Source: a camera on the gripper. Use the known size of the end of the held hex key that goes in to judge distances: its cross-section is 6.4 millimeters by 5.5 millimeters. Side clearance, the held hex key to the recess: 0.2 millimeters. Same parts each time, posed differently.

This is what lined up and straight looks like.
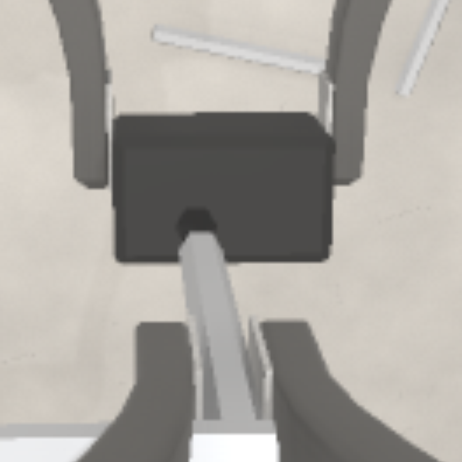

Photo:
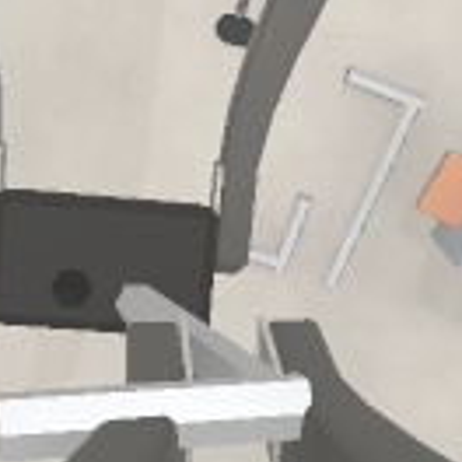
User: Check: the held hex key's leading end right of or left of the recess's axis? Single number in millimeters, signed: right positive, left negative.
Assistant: 9.7

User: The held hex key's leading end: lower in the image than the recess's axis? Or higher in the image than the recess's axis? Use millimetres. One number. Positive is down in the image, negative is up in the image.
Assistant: 1.4

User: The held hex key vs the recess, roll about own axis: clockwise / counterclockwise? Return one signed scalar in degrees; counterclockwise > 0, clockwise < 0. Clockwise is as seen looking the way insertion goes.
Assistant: 6

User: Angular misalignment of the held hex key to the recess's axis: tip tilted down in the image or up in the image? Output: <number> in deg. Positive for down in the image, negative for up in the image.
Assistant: -2
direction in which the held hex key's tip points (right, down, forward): [-0.23, -0.16, 0.96]

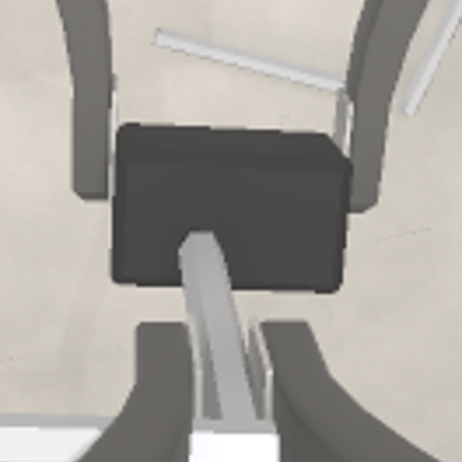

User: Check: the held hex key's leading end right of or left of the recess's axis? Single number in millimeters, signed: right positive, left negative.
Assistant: 0.0

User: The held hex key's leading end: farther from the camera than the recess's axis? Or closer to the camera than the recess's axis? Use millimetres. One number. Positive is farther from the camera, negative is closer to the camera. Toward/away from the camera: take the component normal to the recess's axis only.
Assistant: 0.0

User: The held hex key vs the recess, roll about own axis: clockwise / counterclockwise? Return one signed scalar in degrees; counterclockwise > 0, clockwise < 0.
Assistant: 0

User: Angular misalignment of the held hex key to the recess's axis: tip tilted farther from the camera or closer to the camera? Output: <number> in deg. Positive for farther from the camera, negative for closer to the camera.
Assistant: 0
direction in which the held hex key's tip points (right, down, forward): [-0.06, -0.33, 0.94]

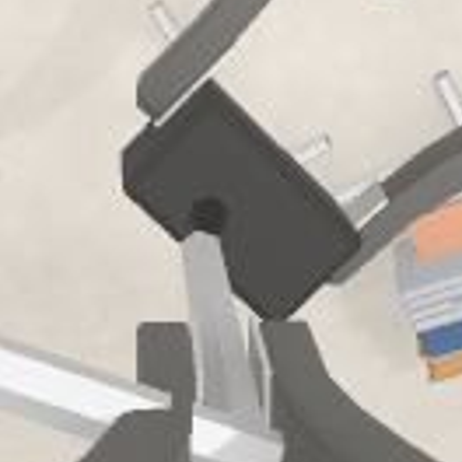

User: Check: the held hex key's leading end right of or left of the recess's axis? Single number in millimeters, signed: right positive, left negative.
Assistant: -2.6

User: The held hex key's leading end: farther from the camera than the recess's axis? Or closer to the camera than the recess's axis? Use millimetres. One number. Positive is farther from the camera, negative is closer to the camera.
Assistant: 1.4

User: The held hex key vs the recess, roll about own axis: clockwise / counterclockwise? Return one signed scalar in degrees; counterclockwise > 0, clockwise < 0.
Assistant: 23

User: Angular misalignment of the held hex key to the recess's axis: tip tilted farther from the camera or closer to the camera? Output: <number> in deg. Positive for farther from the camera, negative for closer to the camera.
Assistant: 2
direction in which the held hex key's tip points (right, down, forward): [-0.06, -0.33, 0.94]

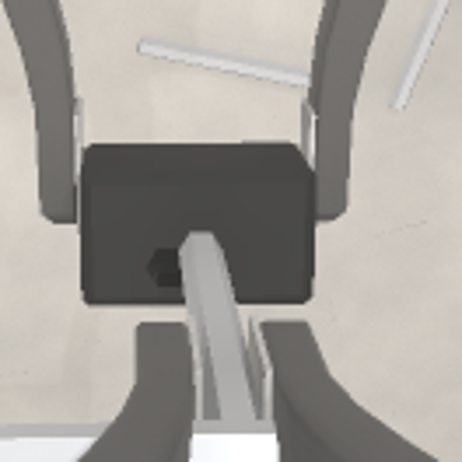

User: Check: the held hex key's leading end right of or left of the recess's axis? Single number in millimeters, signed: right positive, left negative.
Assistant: 5.0

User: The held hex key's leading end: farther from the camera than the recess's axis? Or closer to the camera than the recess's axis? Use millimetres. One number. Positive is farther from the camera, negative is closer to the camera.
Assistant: -2.0

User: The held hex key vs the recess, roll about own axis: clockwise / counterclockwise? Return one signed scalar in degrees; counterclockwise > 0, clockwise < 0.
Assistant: 0

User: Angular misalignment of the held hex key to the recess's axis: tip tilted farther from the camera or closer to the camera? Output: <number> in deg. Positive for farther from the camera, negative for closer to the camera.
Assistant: 0
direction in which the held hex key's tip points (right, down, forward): [-0.06, -0.33, 0.94]

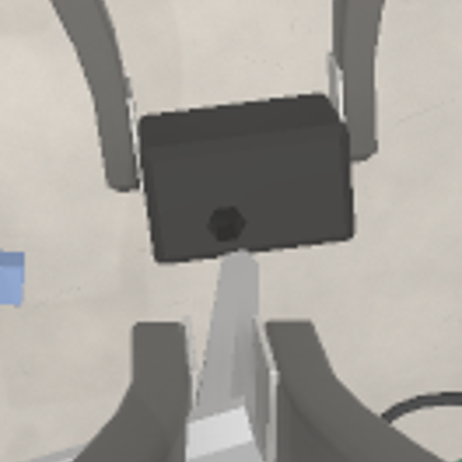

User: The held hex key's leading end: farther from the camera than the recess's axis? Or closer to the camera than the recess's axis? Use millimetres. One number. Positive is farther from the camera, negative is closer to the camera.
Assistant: -2.6

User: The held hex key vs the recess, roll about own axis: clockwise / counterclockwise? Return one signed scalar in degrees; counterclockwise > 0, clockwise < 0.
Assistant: 12

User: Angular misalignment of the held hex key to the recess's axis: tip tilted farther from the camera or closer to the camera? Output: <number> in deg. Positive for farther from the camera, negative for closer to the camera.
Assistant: 11
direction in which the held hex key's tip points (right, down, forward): [0.04, -0.27, 0.96]

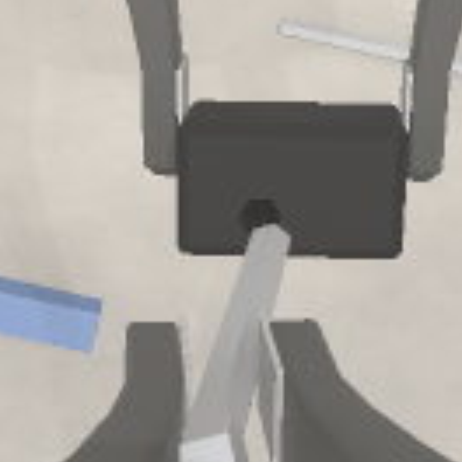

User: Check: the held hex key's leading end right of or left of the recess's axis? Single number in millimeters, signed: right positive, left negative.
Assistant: 1.8

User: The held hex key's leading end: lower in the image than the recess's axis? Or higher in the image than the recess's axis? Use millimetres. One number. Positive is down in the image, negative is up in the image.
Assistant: 1.6

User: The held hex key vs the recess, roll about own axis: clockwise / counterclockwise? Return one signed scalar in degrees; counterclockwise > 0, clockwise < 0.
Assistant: 19

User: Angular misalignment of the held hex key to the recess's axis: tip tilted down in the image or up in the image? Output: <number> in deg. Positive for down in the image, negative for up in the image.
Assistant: -1
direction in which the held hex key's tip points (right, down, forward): [0.12, -0.35, 0.93]

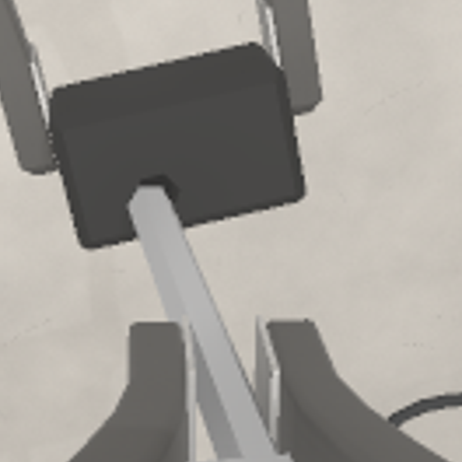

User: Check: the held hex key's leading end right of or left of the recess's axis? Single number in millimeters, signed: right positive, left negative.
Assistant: -1.4

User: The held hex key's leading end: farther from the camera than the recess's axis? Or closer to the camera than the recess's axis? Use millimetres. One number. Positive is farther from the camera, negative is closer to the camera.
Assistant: 0.0

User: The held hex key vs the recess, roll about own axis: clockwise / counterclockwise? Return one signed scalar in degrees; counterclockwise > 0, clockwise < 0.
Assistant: -12

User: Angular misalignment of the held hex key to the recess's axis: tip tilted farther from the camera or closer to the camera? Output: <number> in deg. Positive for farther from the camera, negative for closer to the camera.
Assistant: -7
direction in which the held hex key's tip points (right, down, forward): [-0.19, -0.47, 0.86]
